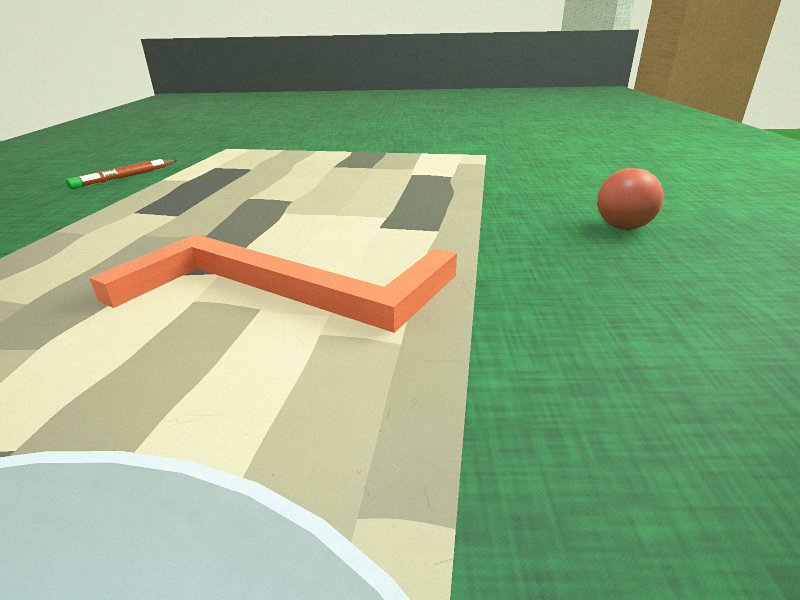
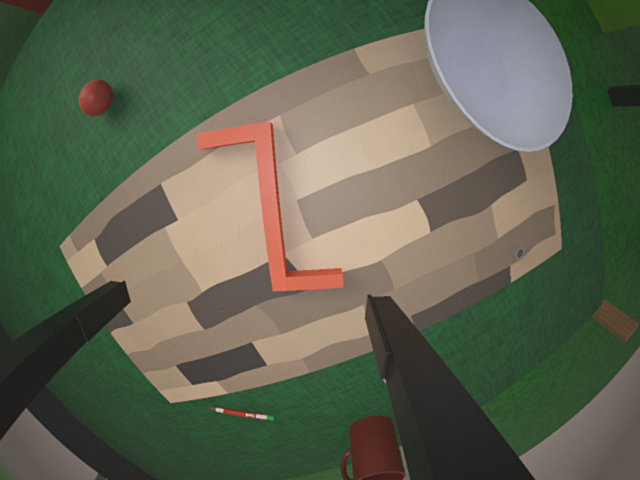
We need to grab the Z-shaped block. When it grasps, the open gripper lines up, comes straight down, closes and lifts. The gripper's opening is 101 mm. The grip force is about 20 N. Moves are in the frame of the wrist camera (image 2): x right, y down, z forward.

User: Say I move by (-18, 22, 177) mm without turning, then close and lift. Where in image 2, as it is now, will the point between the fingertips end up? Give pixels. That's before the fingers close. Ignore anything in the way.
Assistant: (270, 284)

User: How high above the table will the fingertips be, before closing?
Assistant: 9 mm

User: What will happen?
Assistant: A finger hits the Z-shaped block on the way in.

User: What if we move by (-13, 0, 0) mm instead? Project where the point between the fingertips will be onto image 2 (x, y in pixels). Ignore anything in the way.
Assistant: (200, 300)

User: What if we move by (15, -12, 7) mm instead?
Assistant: (272, 270)
